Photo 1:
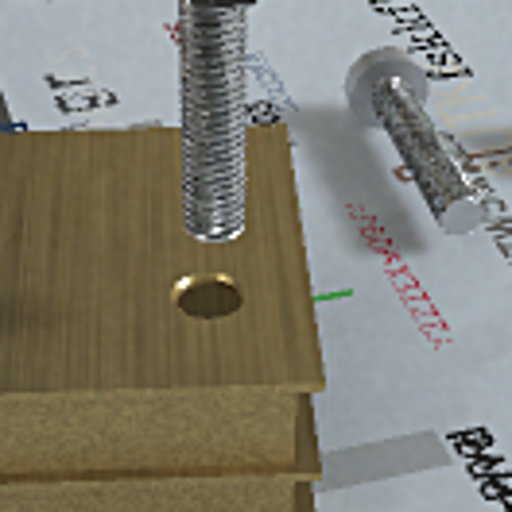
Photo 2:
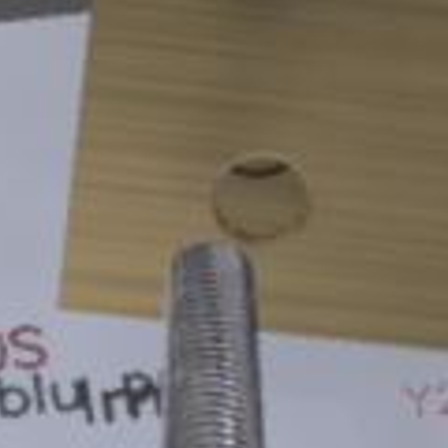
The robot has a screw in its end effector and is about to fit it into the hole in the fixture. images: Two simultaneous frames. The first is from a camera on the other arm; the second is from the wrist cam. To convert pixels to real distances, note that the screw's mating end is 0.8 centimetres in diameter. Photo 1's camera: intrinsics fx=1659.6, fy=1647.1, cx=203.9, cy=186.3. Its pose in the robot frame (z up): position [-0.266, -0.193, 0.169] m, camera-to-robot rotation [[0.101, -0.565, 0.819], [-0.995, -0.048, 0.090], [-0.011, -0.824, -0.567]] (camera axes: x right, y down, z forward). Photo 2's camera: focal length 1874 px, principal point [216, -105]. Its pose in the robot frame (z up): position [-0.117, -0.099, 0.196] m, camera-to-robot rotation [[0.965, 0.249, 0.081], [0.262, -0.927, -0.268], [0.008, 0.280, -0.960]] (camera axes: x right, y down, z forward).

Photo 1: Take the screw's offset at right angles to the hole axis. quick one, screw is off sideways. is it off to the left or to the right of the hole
to the right
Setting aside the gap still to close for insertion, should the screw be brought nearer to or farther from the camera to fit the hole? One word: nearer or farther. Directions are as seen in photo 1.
farther
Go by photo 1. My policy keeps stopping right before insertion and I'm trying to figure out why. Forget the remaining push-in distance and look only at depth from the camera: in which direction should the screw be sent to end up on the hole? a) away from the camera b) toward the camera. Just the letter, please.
a
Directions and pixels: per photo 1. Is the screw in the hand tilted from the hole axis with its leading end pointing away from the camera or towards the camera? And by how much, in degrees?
0 degrees
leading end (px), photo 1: [214, 225]
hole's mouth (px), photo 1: [208, 295]
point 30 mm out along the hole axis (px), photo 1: [205, 107]
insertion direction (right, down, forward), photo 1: [0.01, 0.82, 0.57]
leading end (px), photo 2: [210, 276]
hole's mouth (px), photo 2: [262, 200]
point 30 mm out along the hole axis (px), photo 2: [273, 361]
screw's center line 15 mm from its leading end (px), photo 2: [211, 364]
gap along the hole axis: 1.5 cm
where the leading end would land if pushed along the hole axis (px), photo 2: [209, 201]
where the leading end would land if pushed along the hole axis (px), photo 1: [215, 318]
